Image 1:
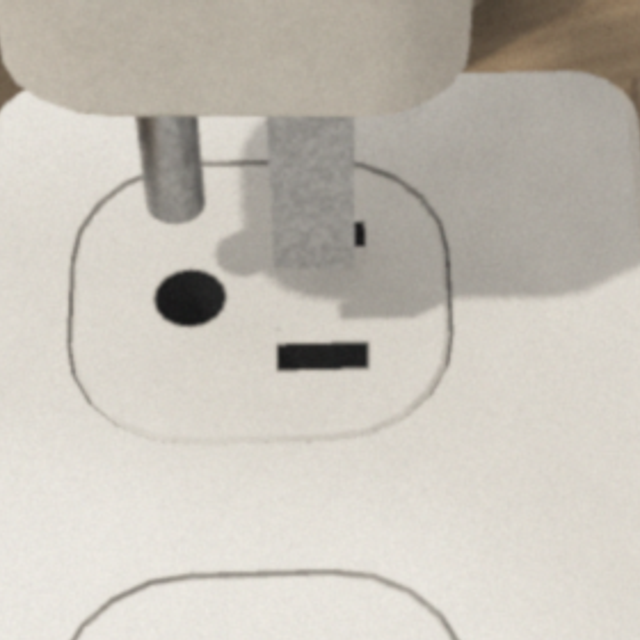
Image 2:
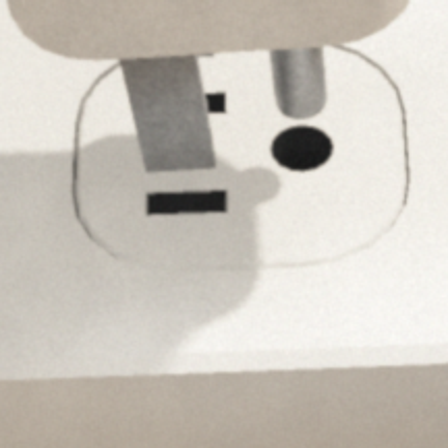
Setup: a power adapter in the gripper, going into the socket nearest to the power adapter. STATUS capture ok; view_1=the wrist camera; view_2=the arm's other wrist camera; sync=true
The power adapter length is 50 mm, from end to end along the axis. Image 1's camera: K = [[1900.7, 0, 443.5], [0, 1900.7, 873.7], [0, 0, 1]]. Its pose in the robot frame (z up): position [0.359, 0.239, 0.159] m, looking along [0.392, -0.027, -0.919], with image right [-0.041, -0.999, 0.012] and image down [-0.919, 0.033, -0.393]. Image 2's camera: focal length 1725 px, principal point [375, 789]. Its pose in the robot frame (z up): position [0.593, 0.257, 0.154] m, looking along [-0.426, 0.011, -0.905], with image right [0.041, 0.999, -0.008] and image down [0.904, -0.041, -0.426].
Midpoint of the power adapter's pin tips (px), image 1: [249, 208]
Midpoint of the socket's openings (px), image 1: [260, 296]
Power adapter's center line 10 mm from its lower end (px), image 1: [243, 104]
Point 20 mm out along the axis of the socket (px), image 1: [239, 114]
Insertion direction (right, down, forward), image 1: [-0.01, 0.39, 0.92]
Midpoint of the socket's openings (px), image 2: [240, 150]
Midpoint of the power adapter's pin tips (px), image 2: [237, 106]
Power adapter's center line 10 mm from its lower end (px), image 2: [224, 23]
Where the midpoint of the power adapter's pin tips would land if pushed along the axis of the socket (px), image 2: [243, 169]
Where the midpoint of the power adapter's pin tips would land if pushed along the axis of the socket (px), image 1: [257, 273]
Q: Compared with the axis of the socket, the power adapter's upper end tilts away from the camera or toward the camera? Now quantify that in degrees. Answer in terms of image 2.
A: Toward, 5°
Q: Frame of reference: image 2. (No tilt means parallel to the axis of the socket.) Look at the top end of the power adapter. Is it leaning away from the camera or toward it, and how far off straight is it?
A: Toward the camera, 5 degrees
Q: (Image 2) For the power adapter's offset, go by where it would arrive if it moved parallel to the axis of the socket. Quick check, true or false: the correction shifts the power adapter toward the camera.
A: False
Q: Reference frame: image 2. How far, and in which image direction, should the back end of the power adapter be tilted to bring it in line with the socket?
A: 2° to the right
